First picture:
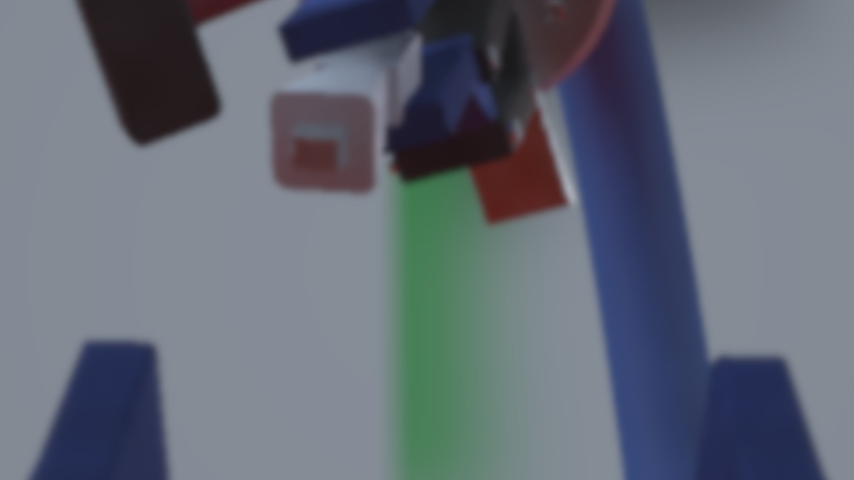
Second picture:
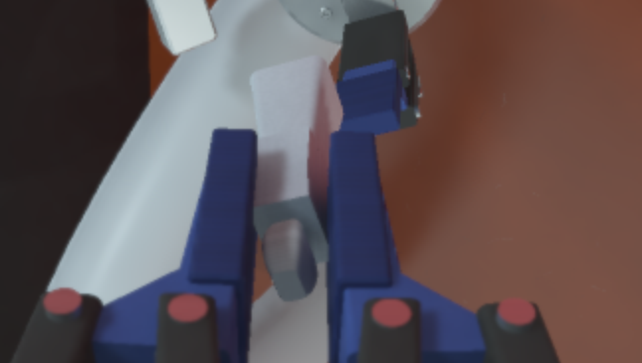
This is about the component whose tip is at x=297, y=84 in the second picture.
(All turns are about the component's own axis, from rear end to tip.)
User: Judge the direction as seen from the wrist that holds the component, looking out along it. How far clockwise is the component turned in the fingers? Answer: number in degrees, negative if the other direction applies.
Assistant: -18.5
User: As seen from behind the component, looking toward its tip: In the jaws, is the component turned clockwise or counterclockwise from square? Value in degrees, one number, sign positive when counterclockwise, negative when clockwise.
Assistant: 18.5
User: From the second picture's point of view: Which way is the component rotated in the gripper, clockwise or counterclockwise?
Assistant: counterclockwise
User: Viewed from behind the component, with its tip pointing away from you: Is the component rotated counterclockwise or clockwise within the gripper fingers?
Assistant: counterclockwise
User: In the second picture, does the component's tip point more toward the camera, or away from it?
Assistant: away
